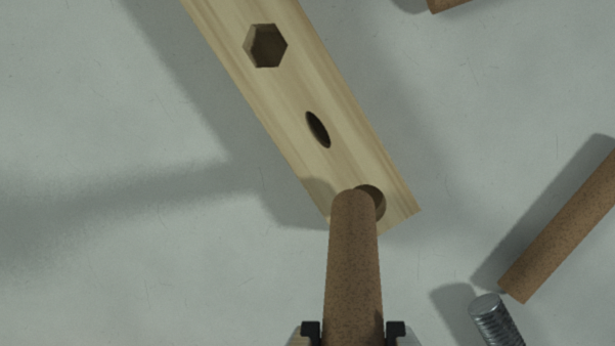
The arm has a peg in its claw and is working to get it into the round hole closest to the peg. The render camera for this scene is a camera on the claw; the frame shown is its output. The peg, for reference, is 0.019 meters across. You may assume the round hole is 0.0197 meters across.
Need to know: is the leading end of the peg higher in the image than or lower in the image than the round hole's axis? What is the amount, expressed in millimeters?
2 mm higher

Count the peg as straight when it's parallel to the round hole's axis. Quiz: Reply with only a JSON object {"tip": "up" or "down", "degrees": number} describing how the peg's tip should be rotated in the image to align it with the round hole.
{"tip": "down", "degrees": 17.7}

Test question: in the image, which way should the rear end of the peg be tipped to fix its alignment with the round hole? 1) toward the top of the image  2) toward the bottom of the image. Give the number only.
1

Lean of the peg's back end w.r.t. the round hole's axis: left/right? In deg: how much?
0.9° left

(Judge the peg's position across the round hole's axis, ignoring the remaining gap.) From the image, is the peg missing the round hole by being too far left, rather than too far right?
Yes

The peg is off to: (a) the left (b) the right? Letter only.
a
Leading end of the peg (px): [353, 208]
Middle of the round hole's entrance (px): [365, 205]
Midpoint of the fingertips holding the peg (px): [353, 334]
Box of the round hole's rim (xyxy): [344, 184, 386, 225]
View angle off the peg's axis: 30.4°
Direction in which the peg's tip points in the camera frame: [0.00, -0.59, 0.81]

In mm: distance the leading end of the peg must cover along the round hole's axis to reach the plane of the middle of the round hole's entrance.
Unclear when looking along the axis: roughly 3 to 25 mm. A look from the side would help.
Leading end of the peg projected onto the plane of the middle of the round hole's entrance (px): [352, 201]
